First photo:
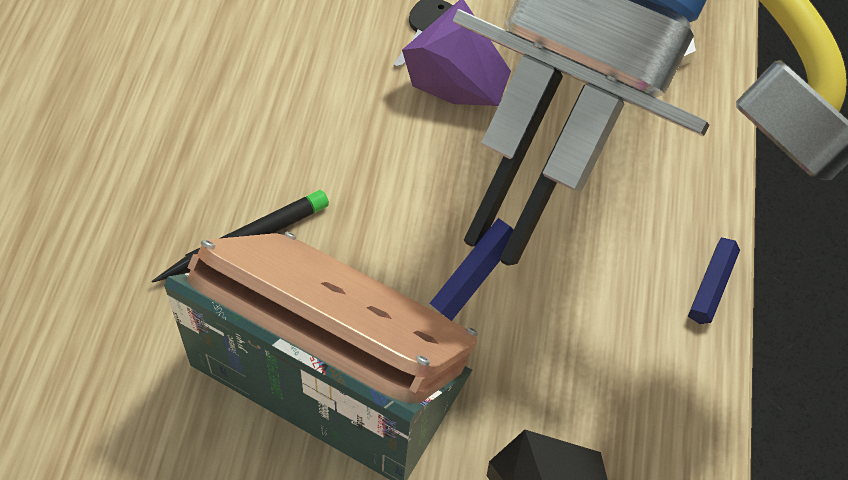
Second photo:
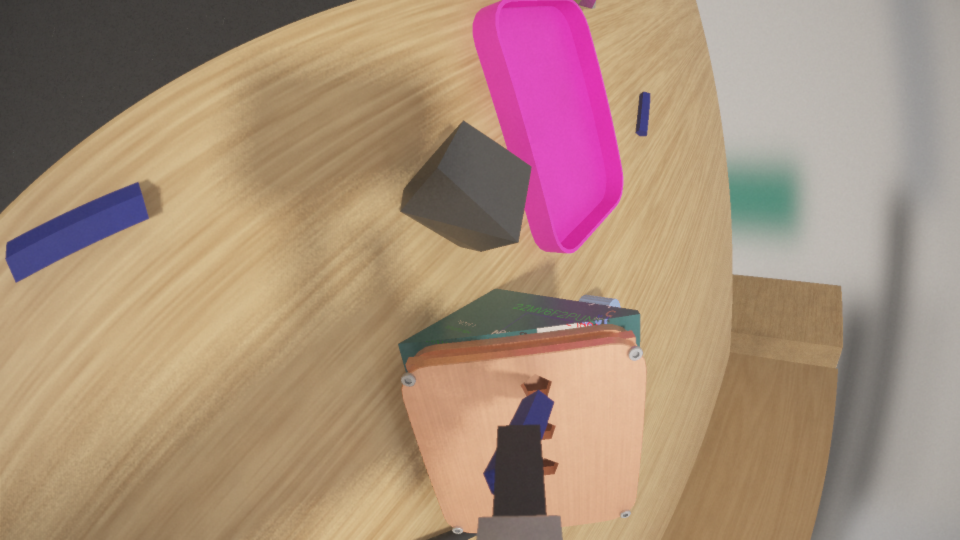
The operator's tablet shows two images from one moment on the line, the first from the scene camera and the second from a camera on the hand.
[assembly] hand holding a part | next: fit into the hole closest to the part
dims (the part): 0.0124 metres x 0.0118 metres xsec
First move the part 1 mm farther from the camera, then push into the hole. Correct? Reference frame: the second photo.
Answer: Not yet. Swing the part's rear end 12.9° right and 11.1° farther from the camera, pivoting on its tip. Turn it 5.7° counterclockwise, as seen from its rear end. Then make that move, and push it straight in.
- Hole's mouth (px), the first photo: (425, 337)
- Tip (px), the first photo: (440, 312)
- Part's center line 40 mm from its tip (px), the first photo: (497, 240)
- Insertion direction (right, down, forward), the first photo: [-0.42, 0.89, 0.15]
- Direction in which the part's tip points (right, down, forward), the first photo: [-0.63, 0.78, -0.02]
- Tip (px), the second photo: (538, 405)
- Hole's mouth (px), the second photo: (536, 387)
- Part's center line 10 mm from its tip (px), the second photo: (532, 418)
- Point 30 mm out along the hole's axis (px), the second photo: (540, 437)
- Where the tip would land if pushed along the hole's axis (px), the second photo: (536, 385)
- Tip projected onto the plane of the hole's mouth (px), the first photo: (427, 338)
